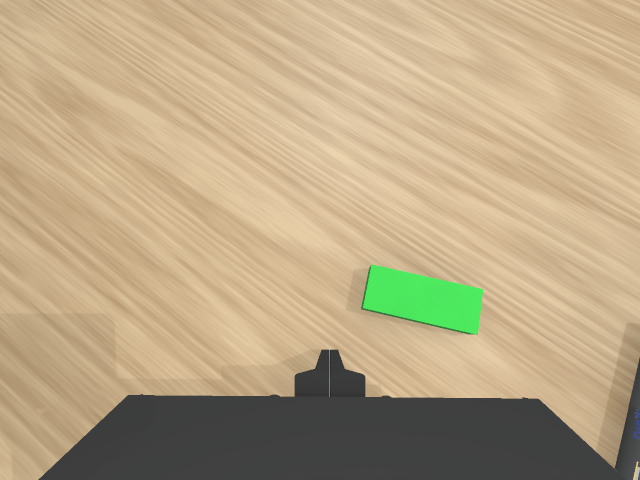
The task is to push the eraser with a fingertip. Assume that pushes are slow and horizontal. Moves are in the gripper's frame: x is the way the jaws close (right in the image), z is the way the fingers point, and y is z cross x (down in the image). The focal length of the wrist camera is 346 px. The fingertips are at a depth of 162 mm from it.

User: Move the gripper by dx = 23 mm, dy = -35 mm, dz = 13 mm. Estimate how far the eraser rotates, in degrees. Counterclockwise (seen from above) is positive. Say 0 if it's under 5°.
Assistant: -31

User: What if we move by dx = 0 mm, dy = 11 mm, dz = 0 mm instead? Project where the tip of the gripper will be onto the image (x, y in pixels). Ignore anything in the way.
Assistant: (329, 384)

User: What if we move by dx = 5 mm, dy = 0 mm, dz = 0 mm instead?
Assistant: (340, 362)

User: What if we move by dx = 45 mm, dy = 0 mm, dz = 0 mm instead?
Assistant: (426, 362)
